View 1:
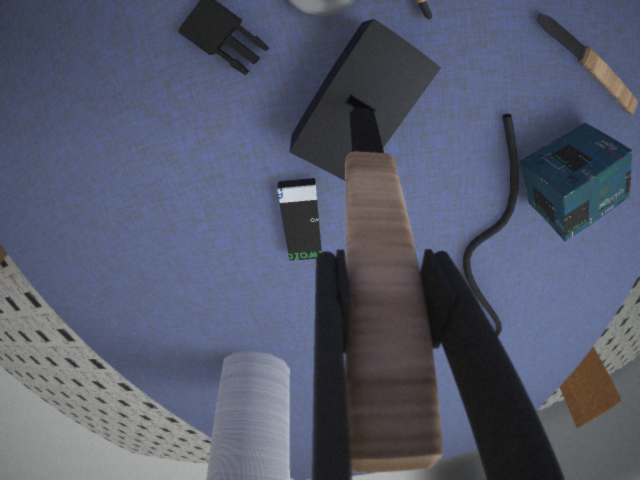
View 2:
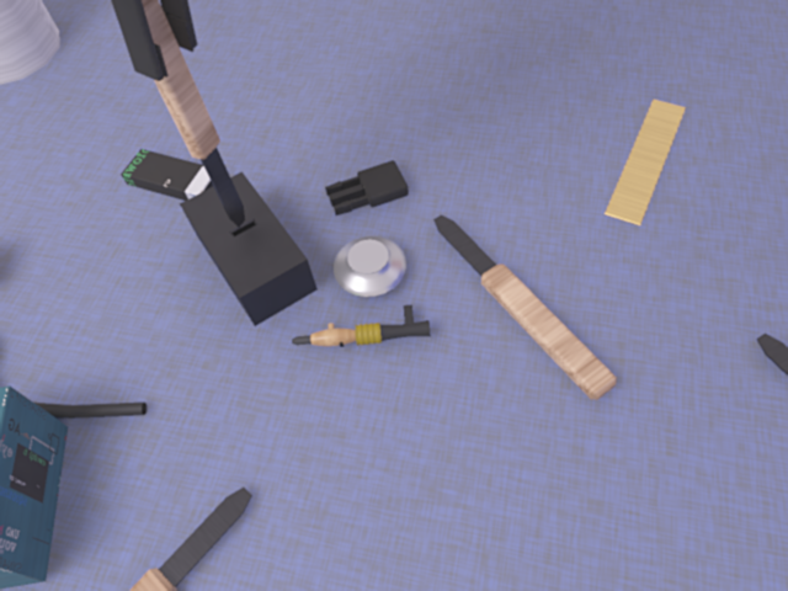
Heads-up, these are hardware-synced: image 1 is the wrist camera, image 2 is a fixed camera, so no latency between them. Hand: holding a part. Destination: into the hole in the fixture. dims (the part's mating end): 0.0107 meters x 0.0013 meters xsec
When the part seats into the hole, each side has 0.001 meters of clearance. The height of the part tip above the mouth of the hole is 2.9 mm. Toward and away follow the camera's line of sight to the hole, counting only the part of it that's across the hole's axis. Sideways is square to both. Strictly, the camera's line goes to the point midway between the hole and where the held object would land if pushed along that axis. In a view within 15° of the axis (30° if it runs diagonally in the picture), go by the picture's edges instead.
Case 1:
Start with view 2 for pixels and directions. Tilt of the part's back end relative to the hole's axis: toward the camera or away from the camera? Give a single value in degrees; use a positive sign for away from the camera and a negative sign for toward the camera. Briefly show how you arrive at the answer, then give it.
If it were straight, the part would be seen about 42° from end-on
It's seen about 52° from end-on
Its back end leans 52 - 42 = 10° away from the camera, so its tip points toward the camera
So: +10
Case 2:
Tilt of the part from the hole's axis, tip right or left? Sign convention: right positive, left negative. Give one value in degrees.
+1
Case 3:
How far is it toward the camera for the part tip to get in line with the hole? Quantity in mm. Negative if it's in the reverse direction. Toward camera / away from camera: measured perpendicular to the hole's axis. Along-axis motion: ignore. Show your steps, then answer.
View 2: tip at (241, 223), hole at (243, 227)
View 1: tip at (361, 108), hole at (360, 106)
Let g be the gap along the axis, d the offset away from view 2's camera, and s the offset to the right in view 2
s ≈ 0.0 mm
In view 2 it looks 2.2 mm out along the axis: 0.66 g + 0.75 d = 2.2
In view 1 it looks -0.4 mm across the axis (right is positive): -0.98 d - 0.21 s = -0.4
Solving: g = 2.9 mm, d = 0.4 mm
So: +0.4
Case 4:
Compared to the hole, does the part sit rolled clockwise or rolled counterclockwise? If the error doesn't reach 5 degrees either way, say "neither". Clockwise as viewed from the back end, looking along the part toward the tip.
counterclockwise
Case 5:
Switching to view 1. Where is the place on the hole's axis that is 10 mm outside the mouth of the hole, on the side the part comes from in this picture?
(364, 111)
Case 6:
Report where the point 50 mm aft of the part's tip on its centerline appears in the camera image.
(370, 167)
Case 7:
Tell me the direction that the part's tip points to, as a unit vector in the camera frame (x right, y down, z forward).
[0.06, -0.72, 0.69]
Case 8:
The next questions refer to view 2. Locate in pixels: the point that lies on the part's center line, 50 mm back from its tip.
(204, 144)
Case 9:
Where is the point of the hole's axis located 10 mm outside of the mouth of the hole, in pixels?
(238, 215)
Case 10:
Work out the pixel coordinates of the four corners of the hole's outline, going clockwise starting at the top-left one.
(231, 231), (253, 219), (256, 223), (234, 235)
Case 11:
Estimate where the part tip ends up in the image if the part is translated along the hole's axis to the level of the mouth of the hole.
(243, 227)
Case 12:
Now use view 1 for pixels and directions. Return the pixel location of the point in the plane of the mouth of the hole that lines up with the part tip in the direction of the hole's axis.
(360, 107)
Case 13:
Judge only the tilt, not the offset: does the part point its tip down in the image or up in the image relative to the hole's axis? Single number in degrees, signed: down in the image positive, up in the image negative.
-9
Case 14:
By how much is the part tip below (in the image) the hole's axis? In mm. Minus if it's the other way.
+0.4
